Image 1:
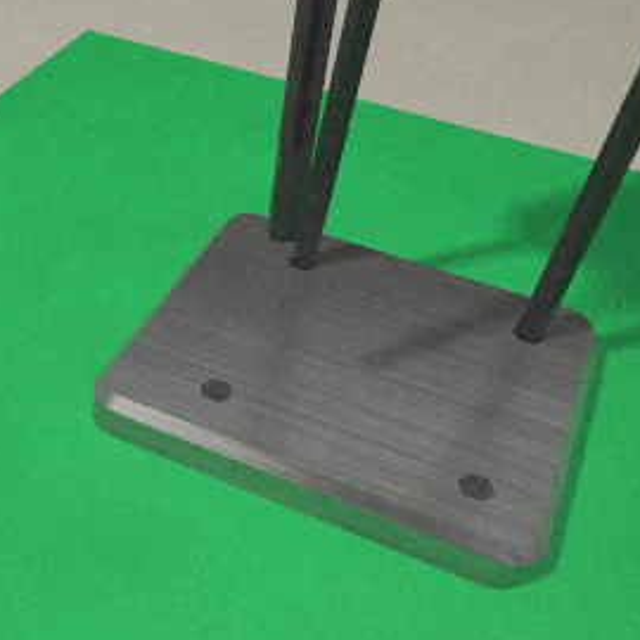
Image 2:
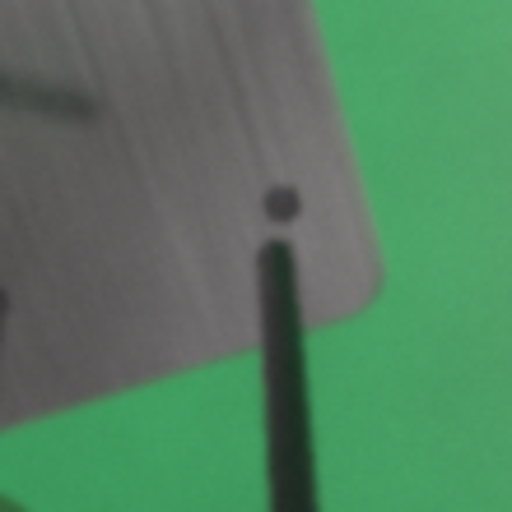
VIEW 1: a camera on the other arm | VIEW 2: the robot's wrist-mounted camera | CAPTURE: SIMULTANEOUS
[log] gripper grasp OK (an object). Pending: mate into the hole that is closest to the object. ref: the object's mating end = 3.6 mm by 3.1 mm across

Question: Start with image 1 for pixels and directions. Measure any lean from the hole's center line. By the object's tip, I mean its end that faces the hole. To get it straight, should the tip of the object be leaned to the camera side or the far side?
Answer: Lean it 6° to the far side.
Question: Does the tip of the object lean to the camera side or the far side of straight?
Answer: It leans to the camera side, by 6°.
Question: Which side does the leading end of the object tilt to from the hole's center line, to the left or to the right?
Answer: right
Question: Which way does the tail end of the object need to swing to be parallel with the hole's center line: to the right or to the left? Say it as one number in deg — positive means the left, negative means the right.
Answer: -3
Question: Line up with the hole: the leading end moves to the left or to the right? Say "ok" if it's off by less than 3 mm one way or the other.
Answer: left
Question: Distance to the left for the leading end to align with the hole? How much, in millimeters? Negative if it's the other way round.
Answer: 4
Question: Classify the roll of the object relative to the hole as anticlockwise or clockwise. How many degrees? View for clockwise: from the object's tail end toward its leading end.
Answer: Hard to tell from this view: somewhere between 12° clockwise and 17° anticlockwise. A closer look or another angle would help.
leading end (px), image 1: [282, 237]
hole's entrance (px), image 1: [217, 390]
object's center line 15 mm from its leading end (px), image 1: [304, 89]
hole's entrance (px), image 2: [282, 204]
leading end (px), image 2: [276, 254]
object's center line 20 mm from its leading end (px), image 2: [284, 372]
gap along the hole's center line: 22 mm
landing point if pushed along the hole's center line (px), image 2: [254, 176]
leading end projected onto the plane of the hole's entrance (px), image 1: [249, 392]
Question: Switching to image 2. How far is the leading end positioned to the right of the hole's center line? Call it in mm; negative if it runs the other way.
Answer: -2
